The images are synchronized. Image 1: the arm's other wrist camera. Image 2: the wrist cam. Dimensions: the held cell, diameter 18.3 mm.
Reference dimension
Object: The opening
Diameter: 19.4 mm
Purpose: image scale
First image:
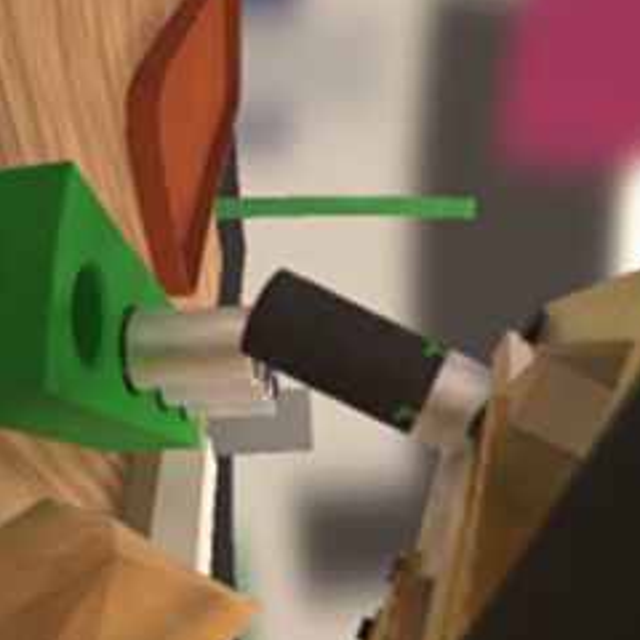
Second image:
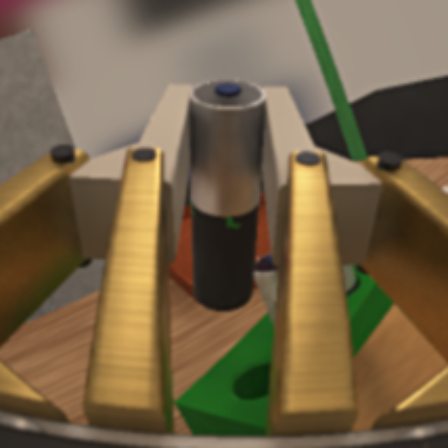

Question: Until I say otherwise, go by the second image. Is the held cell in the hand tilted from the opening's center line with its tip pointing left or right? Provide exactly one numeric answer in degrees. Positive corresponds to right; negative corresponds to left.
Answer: -17

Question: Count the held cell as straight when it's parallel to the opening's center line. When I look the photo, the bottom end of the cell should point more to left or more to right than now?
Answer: right

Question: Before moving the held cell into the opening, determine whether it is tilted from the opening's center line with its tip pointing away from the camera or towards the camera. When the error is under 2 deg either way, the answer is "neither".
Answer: away

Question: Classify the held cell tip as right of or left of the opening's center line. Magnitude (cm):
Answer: 0.1 cm right

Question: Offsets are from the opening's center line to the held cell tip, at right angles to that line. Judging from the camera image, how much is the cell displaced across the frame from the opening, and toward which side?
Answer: 1 mm toward the right
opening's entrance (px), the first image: (91, 317)
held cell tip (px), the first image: (262, 310)
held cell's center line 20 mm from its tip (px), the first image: (354, 355)
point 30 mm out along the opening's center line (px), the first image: (236, 308)
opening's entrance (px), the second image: (258, 378)
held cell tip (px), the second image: (223, 291)
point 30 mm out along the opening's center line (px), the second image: (226, 306)
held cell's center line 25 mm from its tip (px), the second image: (224, 227)
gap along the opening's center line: 3.5 cm
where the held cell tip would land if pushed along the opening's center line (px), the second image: (260, 376)
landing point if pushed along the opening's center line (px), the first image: (93, 319)
